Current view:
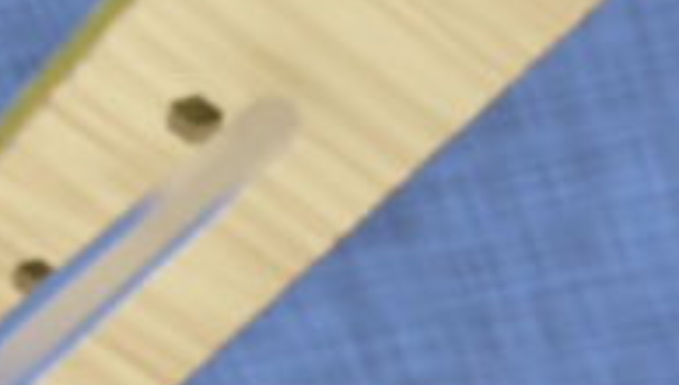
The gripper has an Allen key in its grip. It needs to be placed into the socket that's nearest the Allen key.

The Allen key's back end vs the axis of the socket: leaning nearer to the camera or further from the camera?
Nearer
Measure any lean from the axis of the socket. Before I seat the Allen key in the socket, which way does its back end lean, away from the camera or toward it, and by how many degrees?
Toward the camera, by 11 degrees.
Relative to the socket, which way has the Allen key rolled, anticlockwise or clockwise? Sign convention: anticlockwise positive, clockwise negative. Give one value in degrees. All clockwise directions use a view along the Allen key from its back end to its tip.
-8
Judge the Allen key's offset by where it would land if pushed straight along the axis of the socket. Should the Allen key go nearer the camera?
No
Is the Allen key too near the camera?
Yes
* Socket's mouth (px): (194,119)
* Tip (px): (275,120)
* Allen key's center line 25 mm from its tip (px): (166,217)
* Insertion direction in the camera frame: [0.30, -0.64, 0.71]
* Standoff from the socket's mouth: 3.0 mm
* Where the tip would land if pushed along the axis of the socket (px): (281,101)
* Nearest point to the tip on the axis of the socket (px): (188,138)
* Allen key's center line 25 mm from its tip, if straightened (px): (225,293)
